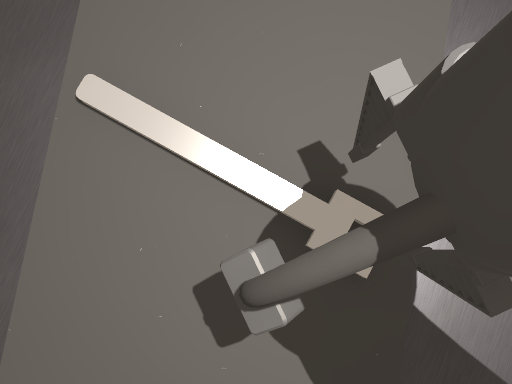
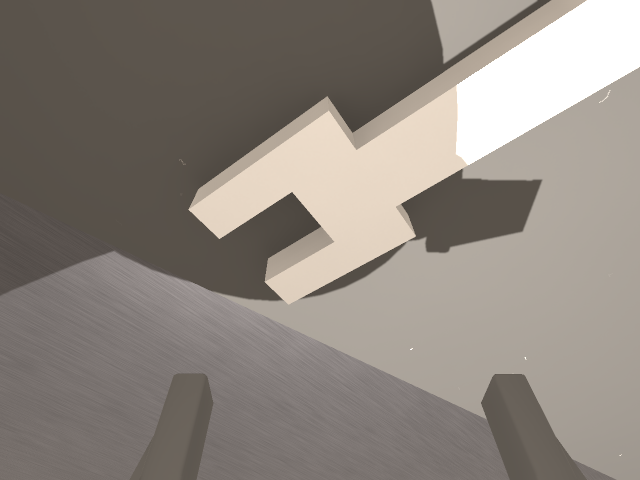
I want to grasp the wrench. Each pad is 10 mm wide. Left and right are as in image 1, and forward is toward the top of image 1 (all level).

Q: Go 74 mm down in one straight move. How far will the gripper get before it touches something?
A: About 58 mm
